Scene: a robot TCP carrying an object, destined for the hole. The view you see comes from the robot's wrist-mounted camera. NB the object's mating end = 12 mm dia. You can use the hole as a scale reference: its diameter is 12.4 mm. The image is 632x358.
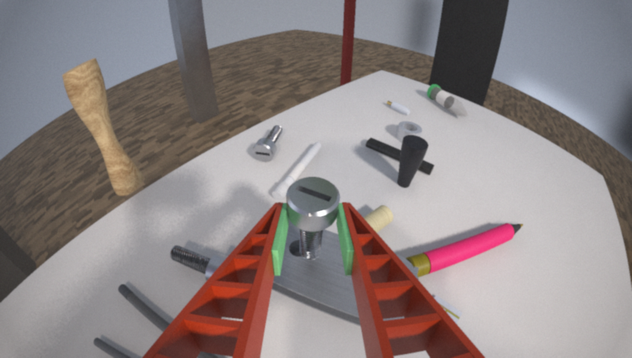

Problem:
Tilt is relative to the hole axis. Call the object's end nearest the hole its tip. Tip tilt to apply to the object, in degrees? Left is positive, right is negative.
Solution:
-2°
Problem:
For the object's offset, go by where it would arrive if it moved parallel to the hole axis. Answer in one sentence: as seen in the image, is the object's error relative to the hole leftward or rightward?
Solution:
Its error is rightward.
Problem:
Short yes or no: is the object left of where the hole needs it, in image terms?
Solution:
No
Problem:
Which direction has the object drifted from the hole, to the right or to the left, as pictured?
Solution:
It has drifted to the right.
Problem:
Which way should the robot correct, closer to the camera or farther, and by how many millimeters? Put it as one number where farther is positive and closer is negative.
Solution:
+8.2 mm
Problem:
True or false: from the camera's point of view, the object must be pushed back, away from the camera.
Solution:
True
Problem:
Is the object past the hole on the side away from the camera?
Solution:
No
